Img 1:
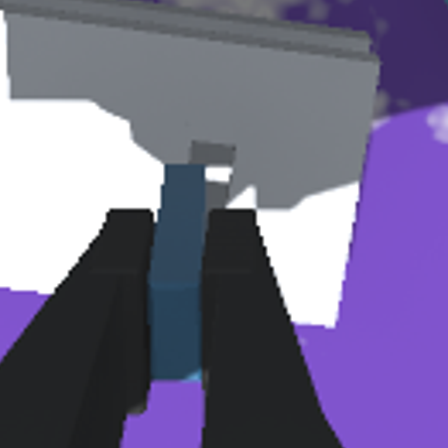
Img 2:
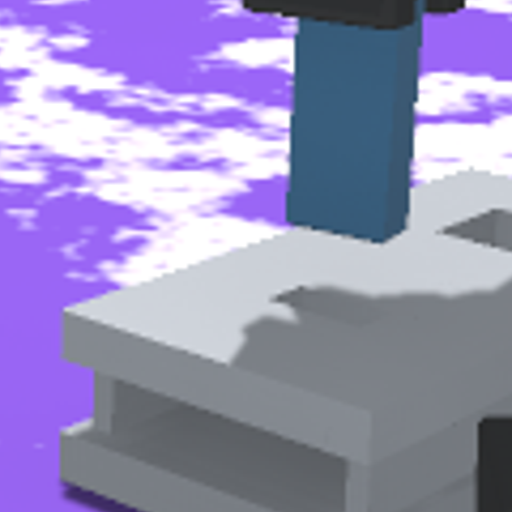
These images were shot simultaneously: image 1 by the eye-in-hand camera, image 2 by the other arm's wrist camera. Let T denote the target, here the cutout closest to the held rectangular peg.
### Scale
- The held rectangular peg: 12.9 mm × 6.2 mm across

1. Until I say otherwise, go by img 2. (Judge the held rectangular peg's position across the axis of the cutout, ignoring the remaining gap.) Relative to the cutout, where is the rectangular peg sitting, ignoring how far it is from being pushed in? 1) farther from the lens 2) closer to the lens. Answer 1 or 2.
1
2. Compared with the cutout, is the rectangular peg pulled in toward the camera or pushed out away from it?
Pushed out
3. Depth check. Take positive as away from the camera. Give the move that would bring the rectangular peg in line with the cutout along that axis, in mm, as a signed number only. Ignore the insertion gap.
-2.8
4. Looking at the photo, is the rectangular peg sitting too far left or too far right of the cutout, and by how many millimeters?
Too far right, 1.3 mm
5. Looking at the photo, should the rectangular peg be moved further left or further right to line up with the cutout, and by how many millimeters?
Further left, 1.3 mm
